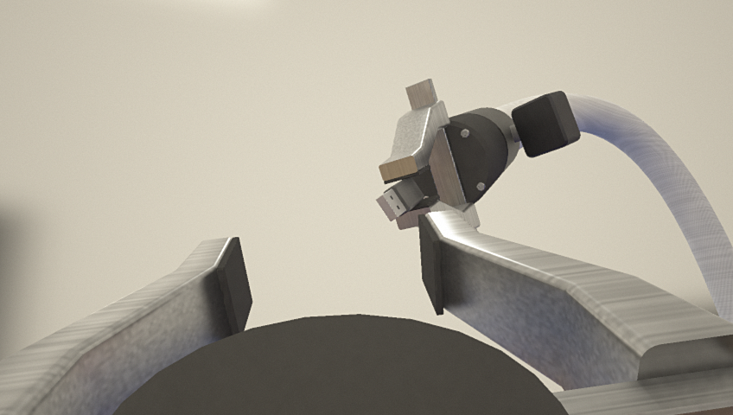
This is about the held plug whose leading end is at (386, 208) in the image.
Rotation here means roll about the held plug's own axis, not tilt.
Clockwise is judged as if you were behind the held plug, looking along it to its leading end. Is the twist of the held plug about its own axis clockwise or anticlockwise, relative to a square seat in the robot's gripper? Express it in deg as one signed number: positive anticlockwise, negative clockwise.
-17
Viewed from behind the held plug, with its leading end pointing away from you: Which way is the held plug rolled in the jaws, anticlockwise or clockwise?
Clockwise
